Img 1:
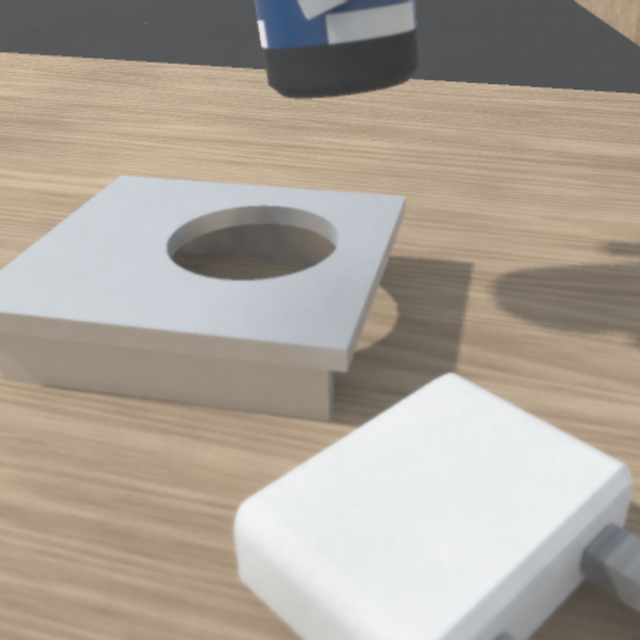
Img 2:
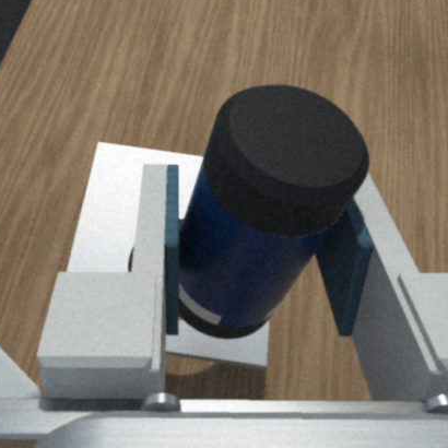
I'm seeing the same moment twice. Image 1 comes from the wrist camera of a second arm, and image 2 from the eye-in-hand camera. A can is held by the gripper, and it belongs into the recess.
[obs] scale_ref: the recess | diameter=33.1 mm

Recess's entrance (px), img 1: (253, 239)
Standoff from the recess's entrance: 27.5 mm
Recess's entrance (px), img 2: (182, 267)
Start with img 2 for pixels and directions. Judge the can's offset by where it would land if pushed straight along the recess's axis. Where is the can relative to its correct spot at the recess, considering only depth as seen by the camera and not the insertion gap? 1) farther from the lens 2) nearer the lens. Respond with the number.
2
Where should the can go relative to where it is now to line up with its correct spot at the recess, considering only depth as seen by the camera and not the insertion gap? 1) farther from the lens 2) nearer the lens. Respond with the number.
1
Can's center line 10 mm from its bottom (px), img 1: (338, 27)
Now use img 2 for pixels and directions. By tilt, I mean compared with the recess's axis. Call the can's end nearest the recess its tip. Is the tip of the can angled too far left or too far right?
Too far left
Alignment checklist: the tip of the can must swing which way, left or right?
right
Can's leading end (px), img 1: (345, 86)
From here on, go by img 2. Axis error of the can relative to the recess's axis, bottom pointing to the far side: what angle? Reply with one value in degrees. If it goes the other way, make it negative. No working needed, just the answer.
-8
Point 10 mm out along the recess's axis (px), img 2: (184, 253)
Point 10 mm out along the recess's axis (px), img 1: (249, 190)
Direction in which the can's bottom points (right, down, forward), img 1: [0.12, 0.90, 0.43]
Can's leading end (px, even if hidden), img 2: (219, 289)
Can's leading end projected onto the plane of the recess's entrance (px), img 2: (208, 324)
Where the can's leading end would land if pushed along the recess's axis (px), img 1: (346, 226)
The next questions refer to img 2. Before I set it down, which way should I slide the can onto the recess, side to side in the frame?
Left
